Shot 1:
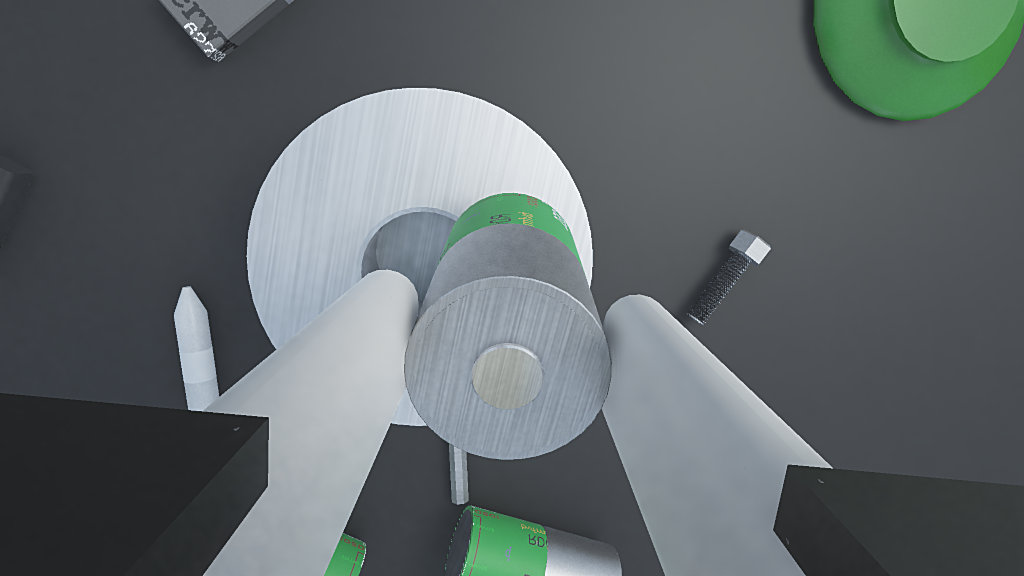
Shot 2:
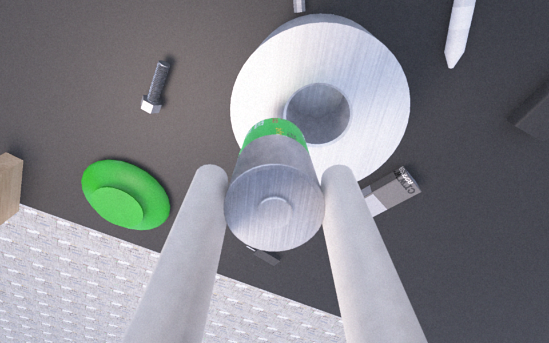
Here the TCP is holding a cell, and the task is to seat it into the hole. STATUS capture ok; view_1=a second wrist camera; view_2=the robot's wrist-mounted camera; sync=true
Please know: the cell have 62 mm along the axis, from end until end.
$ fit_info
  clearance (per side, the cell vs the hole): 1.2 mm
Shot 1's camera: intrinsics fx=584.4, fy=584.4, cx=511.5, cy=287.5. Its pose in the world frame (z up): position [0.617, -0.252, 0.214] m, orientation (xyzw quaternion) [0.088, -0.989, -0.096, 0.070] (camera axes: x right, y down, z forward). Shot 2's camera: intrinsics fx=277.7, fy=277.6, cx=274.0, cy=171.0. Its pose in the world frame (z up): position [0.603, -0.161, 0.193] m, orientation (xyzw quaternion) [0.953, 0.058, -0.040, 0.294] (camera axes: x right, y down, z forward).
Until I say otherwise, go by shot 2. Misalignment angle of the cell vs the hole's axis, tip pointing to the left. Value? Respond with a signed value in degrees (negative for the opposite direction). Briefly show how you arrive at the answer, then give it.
Tip at (274, 148)
50 mm back along its center line: (274, 195)
If it were straight, that would be at (259, 213)
The difference has a component of 13.7 px to the right
At about 2.72 px/mm, that's 13.7 / 2.72 = 5.0 mm
Its back end leans asin(5.0 / 50) = 6° that way, so its tip points to the left
So: +6
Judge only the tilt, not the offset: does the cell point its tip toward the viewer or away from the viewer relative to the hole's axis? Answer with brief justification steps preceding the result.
If it were straight, the cell would be seen about 30° from end-on
It's seen about 19° from end-on
Its back end leans 30 - 19 = 11° toward the viewer, so its tip points away from the viewer
So: Away
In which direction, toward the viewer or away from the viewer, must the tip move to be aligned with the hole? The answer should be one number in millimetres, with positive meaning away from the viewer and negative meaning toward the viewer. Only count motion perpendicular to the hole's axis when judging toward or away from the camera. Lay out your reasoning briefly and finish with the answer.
Tip at (274, 148), hole at (317, 117)
Gap along the axis ≈ 20.1 mm
Pushed straight in, it lands at (278, 131)
Its miss has a component of 17.9 px away from the viewer
Scale that way ≈ 1.62 px/mm
Offset = 17.9 / 1.62 = 11.0 mm
So: -11.0
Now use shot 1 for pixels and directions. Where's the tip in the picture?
(510, 256)
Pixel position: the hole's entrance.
(423, 274)
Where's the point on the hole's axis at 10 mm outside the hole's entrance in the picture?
(422, 280)
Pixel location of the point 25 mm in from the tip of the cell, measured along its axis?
(509, 291)
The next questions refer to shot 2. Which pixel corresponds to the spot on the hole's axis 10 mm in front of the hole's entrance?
(317, 124)
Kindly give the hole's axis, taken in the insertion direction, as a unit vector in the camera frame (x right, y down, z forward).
[0.11, -0.56, 0.82]
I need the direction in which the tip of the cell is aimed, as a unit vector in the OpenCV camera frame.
[0.00, -0.41, 0.91]
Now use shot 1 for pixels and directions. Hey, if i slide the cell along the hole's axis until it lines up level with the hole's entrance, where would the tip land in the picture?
(502, 246)
